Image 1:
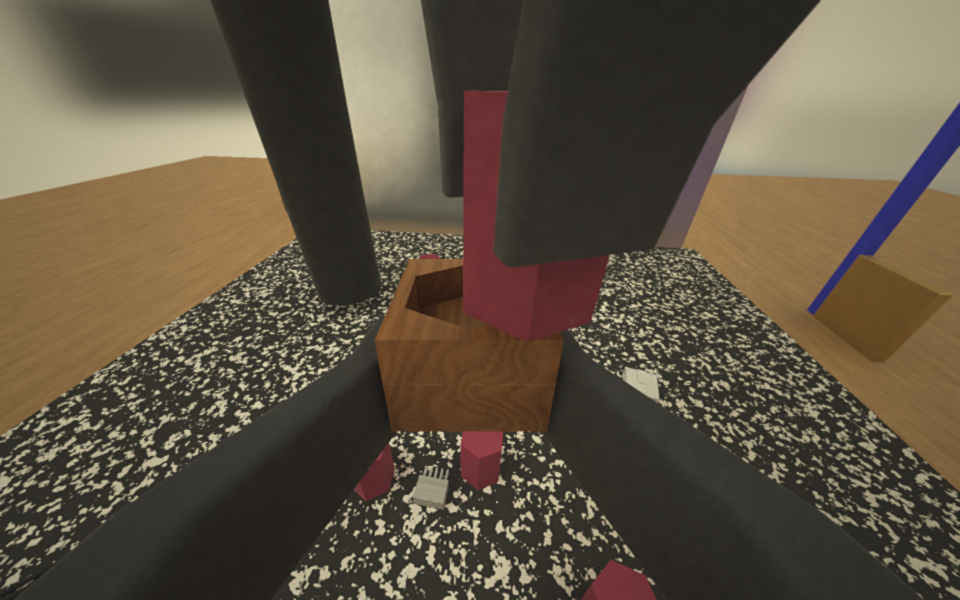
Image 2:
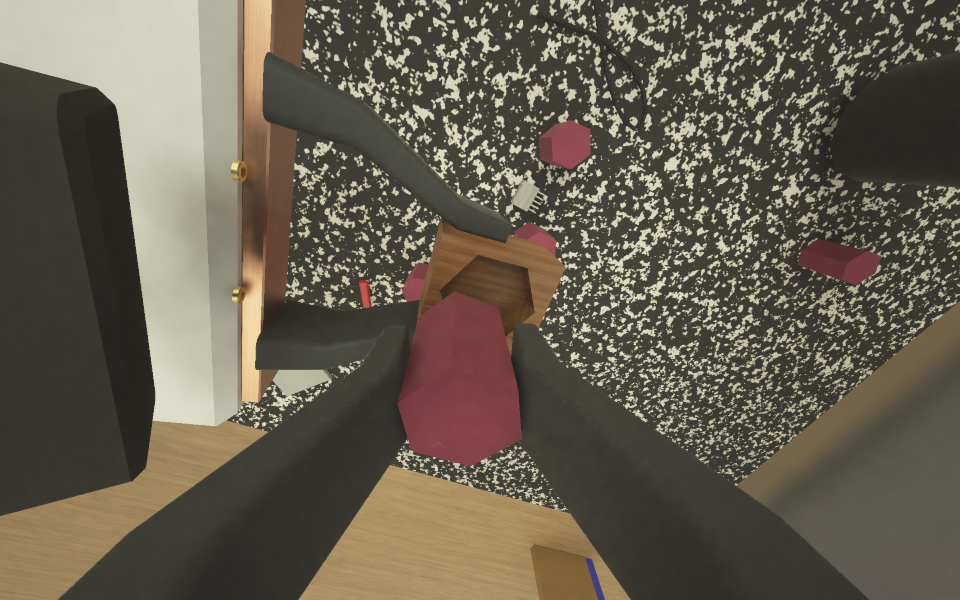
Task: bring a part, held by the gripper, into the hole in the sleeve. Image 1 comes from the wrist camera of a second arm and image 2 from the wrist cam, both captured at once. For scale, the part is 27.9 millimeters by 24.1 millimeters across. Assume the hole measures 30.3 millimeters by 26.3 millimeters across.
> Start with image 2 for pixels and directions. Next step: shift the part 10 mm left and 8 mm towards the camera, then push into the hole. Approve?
Not yet. That move goes the wrong way. Swing the part's rear end 3.7 degrees right, pivoting on its leading end. Twist it 5.9 degrees counterclockwise, as seen from its rear end. Move the part 10 mm right and 8 mm towards the camera. Then slide it straight in.
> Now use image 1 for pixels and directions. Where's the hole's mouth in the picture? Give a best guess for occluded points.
(469, 290)
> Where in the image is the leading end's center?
(524, 298)
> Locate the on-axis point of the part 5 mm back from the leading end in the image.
(527, 277)
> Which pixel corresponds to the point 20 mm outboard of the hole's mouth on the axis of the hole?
(469, 198)
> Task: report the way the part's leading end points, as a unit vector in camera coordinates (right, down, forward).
[-0.02, 0.83, 0.56]
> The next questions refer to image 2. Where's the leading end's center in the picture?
(461, 332)
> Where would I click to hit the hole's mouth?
(488, 302)
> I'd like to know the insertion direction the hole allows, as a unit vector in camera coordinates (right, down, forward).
[-0.09, -0.44, 0.89]
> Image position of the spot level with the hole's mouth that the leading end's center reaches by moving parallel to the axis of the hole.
(461, 330)
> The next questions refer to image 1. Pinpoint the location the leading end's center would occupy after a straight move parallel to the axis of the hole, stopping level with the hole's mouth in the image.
(524, 302)
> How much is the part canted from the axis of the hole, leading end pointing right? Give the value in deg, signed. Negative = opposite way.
-1.2
